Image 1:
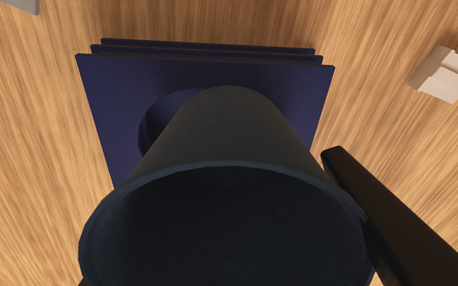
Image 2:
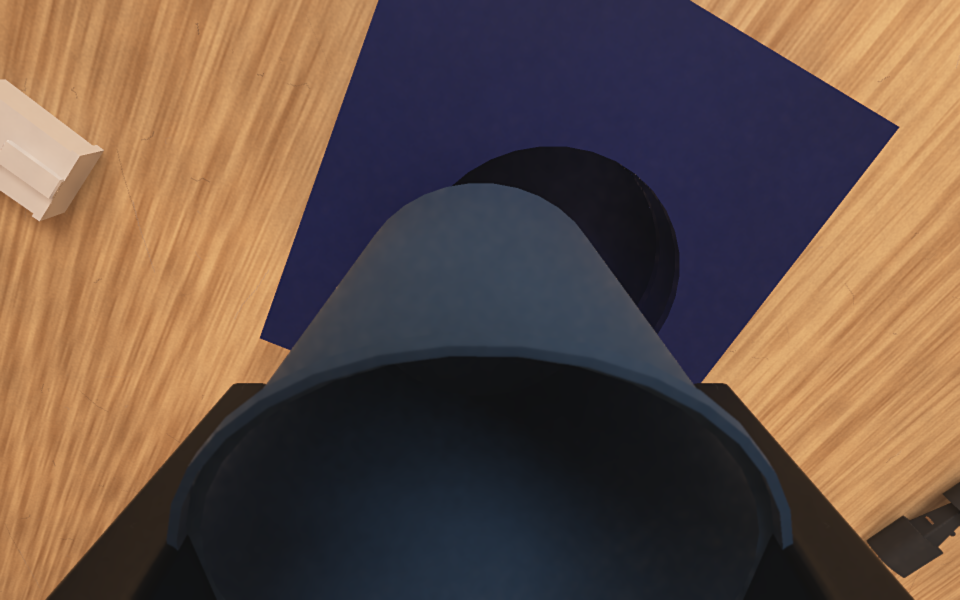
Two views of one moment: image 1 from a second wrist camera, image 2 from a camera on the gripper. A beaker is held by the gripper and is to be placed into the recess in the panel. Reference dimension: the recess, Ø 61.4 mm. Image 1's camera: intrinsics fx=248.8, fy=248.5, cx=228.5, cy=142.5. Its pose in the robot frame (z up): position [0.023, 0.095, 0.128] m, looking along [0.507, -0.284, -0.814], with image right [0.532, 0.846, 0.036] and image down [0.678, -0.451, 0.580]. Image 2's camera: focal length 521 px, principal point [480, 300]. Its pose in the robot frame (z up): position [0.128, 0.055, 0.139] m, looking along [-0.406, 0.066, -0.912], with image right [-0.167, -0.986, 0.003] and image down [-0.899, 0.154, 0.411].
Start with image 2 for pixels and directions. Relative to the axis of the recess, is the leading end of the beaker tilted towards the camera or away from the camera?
Towards

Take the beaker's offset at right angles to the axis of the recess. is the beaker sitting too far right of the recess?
no

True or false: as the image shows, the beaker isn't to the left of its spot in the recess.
False

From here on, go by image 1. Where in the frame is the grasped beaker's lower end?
[228, 142]

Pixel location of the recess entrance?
[201, 146]

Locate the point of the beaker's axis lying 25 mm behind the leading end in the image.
[228, 176]

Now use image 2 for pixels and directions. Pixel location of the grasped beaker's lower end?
[479, 302]

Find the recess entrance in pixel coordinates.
[544, 284]

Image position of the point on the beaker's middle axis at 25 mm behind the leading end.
[479, 373]

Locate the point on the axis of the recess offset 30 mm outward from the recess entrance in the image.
[564, 349]

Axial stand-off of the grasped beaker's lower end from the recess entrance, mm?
7 mm

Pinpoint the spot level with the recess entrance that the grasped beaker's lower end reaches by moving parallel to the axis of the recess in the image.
[479, 290]

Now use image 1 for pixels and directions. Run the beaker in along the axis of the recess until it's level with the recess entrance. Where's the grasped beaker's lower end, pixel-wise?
[228, 134]
